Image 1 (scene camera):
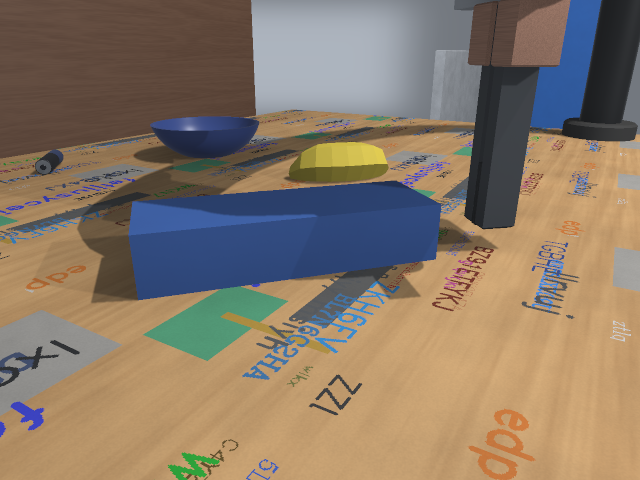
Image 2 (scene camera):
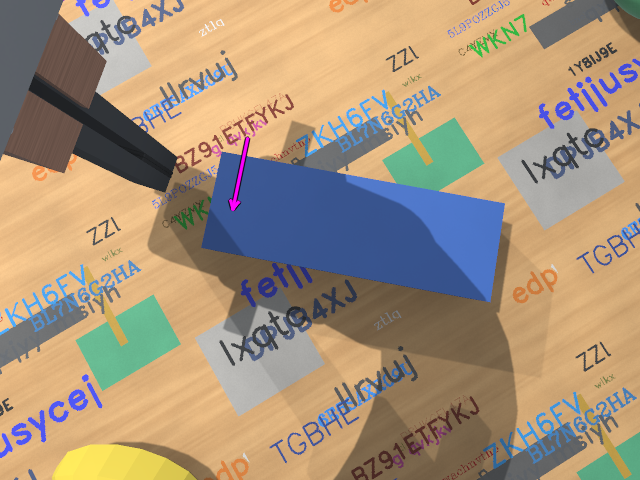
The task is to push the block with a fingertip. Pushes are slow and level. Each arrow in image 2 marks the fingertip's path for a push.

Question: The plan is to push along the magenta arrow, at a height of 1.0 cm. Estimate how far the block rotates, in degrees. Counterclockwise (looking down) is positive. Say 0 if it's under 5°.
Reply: 21
